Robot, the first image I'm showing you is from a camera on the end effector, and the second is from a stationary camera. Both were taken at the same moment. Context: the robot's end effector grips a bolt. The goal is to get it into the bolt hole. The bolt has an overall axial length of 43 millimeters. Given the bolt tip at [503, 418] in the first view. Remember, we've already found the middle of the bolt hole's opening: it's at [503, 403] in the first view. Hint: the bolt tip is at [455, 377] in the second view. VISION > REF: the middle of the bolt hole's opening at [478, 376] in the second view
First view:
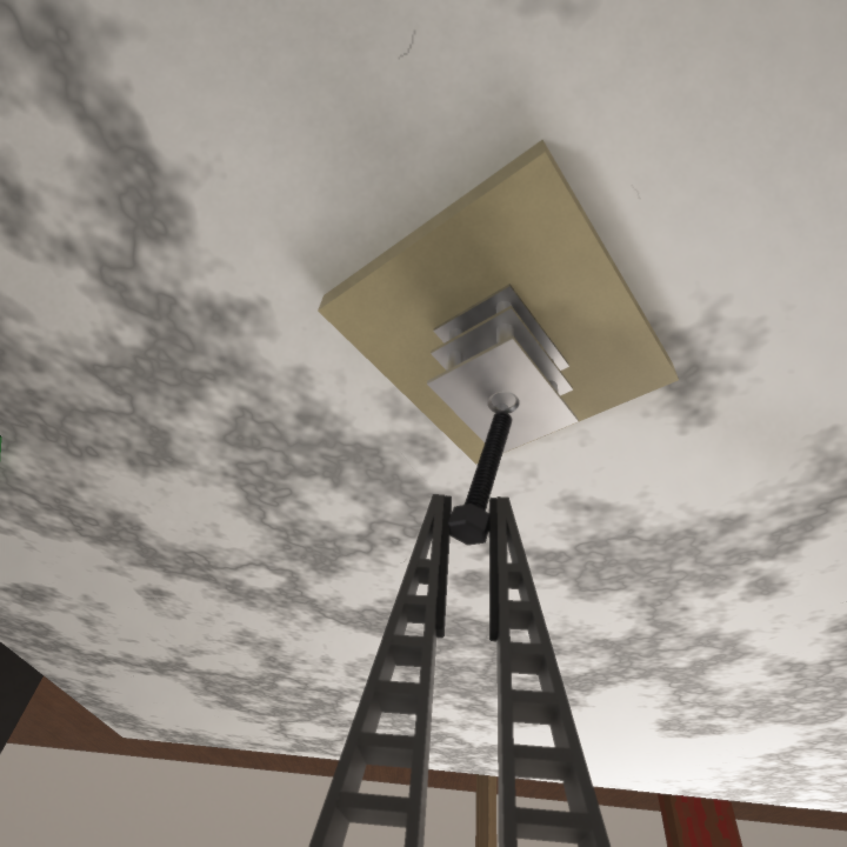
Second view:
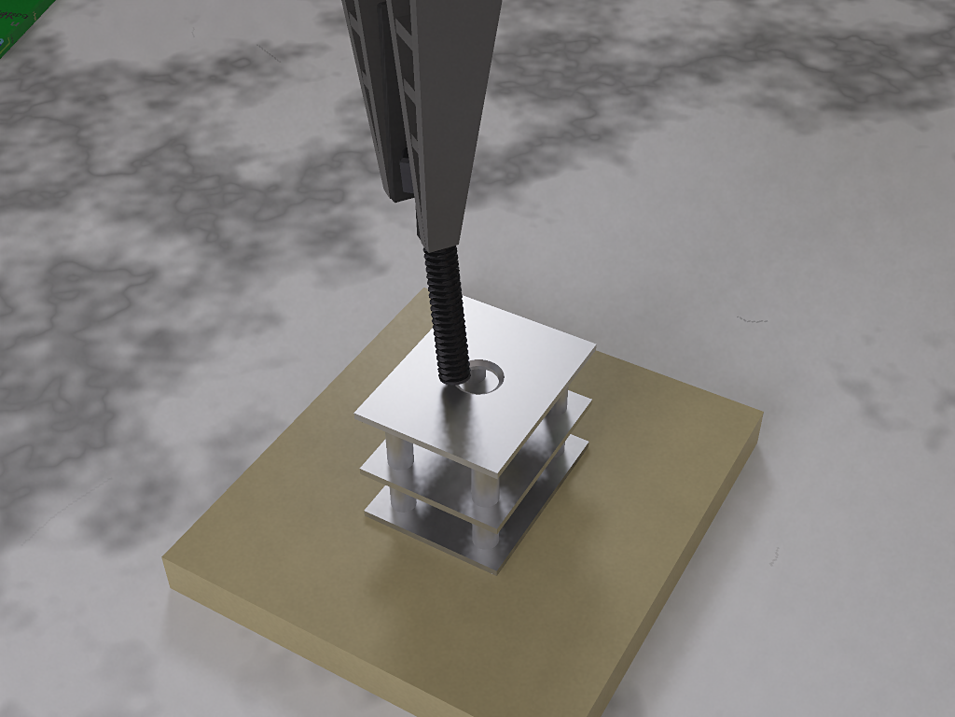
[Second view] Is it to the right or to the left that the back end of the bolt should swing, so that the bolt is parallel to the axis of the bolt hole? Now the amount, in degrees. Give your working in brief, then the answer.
Leading end at [455, 377]
20 mm back along its center line: [443, 278]
If it were straight, that would be at [452, 291]
The difference has a component of 9.4 px to the left
At about 5.84 px/mm, that's 9.4 / 5.84 = 1.6 mm
Its back end leans asin(1.6 / 20) = 5° that way, so its leading end points to the right
Answer: Right, 5 degrees
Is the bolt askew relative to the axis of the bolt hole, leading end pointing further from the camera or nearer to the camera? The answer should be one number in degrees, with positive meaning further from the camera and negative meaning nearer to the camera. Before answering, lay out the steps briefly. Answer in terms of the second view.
Leading end at [455, 377]
20 mm back along its center line: [443, 278]
If it were straight, that would be at [452, 291]
The difference has a component of 15.8 px further from the camera
At about 3.65 px/mm, that's 15.8 / 3.65 = 4.3 mm
Its back end leans asin(4.3 / 20) = 12° that way, so its leading end points nearer to the camera
Answer: -12
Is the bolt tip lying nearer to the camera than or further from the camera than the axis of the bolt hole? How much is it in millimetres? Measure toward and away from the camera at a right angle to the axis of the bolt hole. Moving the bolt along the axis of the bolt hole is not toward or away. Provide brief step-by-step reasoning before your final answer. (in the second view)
The second view: leading end at [455, 377], bolt hole at [478, 376]
The first view: leading end at [503, 418], bolt hole at [503, 403]
Let g be the gap along the axis, d the offset away from the second view's camera, and s the offset to the right in the second view
s ≈ -4.2 mm
In the second view it looks -0.1 mm out along the axis: 0.73 g + 0.68 d + 0.01 s = -0.1
In the first view it looks 4.6 mm out along the axis: 0.69 g - 0.34 d - 0.64 s = 4.6
Solving: g = 1.8 mm, d = -2.0 mm
Answer: Nearer, 2.0 mm
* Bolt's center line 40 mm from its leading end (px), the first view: [469, 524]
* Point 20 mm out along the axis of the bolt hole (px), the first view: [504, 453]
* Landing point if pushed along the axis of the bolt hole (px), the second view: [455, 384]
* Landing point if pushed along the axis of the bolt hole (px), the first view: [503, 414]
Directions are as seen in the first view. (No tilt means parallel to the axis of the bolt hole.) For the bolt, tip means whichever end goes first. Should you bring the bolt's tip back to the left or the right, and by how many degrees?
The left, 13°
